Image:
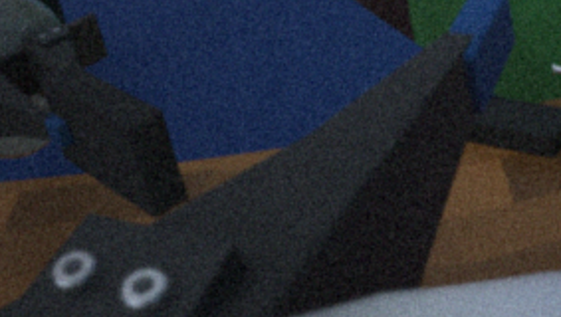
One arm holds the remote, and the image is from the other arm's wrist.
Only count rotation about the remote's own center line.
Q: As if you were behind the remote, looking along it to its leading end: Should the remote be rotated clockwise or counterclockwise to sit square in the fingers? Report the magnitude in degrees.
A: 4 degrees clockwise

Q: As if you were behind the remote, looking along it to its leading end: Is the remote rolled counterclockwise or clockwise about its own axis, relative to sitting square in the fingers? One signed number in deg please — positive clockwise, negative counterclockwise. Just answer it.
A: -4

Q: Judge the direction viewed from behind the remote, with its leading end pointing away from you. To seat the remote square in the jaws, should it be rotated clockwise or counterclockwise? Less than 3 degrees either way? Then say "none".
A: clockwise
